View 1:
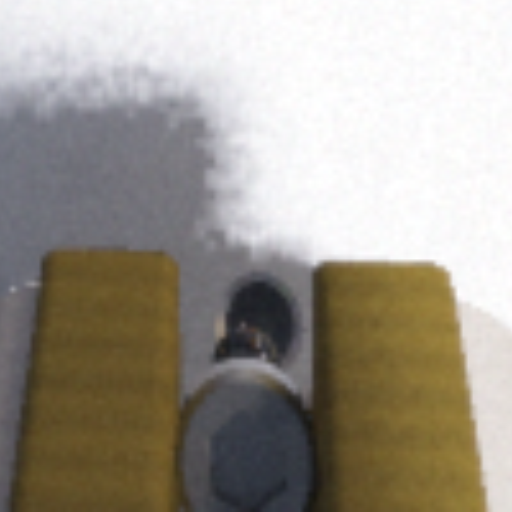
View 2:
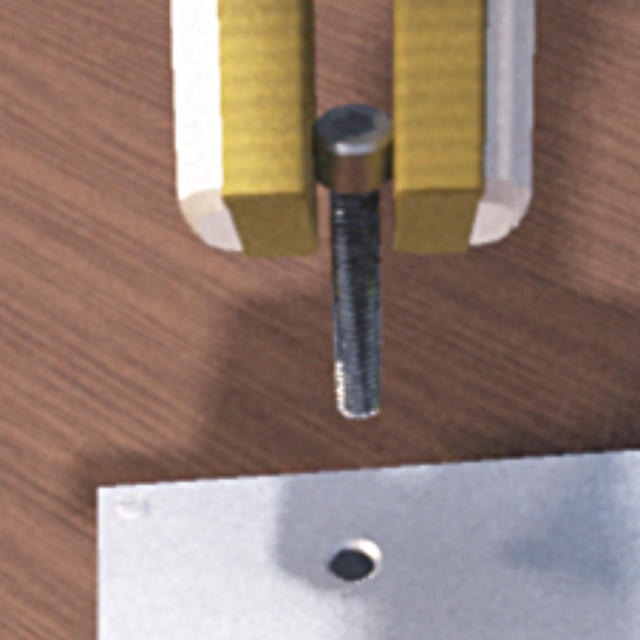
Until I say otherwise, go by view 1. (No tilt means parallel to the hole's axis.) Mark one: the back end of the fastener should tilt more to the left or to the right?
left

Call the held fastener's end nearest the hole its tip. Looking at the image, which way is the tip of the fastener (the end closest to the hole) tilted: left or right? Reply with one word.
left

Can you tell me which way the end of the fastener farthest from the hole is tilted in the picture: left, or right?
Right
